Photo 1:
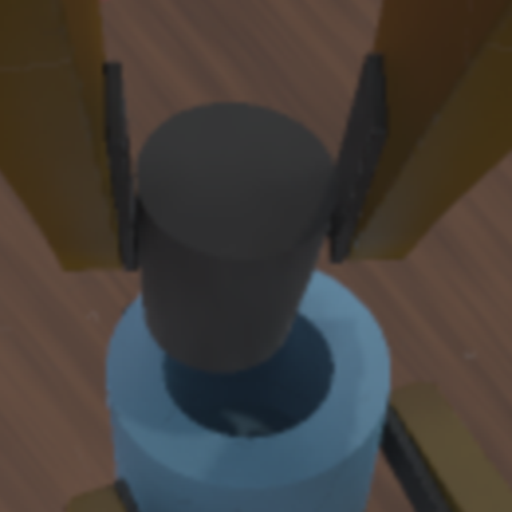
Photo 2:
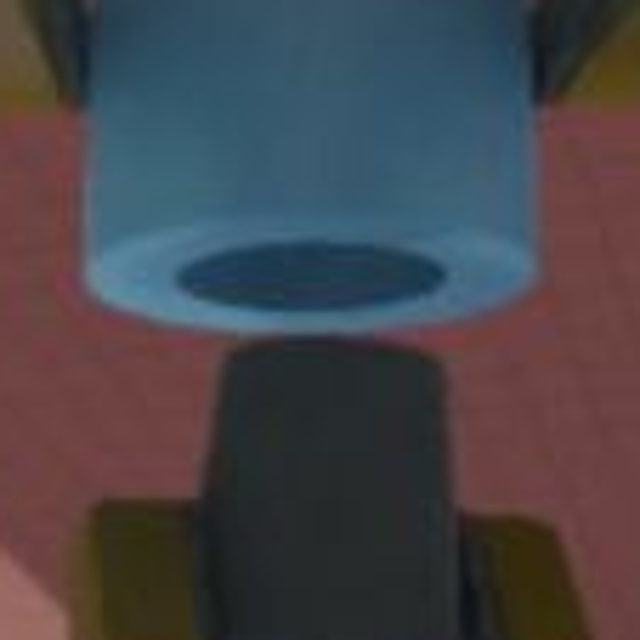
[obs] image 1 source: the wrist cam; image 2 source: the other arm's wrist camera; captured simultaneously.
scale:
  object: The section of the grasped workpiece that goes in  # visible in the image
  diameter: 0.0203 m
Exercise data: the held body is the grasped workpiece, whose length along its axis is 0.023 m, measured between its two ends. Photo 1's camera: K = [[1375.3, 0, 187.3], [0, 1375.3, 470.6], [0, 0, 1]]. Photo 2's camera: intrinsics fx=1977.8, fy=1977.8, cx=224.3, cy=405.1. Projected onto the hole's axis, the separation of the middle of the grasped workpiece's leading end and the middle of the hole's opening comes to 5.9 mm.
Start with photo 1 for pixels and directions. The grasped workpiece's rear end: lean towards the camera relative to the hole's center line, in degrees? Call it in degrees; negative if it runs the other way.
2

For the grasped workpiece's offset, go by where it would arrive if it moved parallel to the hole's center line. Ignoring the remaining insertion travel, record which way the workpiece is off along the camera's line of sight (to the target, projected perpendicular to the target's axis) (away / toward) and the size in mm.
Away, 3.9 mm

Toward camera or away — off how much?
3.9 mm away from the camera.

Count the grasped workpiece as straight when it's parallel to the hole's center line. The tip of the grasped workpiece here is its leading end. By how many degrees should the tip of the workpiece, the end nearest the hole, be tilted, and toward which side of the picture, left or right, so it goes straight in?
5° to the right

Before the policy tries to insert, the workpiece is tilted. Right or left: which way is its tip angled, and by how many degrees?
Left, 5 degrees
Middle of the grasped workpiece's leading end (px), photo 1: [217, 309]
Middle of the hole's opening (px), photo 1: [248, 365]
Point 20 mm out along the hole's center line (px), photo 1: [252, 259]
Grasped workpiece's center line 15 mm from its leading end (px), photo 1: [229, 229]
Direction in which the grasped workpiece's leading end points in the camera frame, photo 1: [-0.07, 0.49, 0.87]
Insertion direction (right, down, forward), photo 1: [0.01, 0.52, 0.86]
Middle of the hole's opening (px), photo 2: [310, 279]
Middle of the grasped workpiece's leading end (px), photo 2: [333, 368]
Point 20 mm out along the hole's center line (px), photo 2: [313, 537]
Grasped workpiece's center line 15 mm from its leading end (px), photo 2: [324, 555]
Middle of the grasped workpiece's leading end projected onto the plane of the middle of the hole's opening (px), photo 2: [332, 296]
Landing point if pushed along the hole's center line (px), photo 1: [217, 339]
